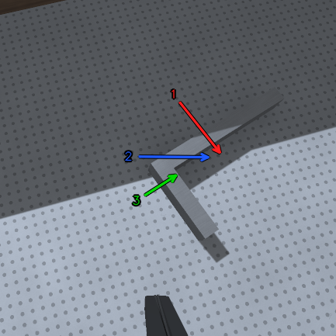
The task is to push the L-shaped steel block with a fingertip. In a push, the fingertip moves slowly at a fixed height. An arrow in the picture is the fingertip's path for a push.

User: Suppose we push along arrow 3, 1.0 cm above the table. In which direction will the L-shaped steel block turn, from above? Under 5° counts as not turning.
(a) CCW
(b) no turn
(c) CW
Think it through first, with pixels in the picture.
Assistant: The push goes from [145, 195] to [175, 175].
In the picture, it goes mostly right.
The center of mass is at [207, 154].
The push's line passes through the center of mass.
Pushing right, through the center of mass, slides it with almost no turn.
Answer: b
